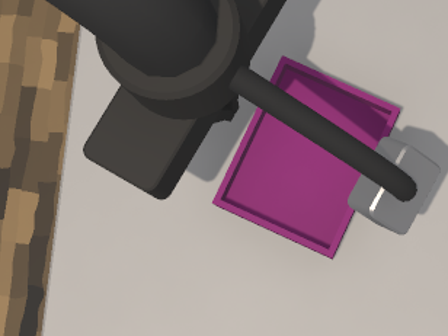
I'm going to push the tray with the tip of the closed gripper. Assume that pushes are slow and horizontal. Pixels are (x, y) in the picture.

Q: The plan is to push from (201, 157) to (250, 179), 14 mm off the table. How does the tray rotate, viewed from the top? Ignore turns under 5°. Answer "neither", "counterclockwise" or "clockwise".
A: counterclockwise
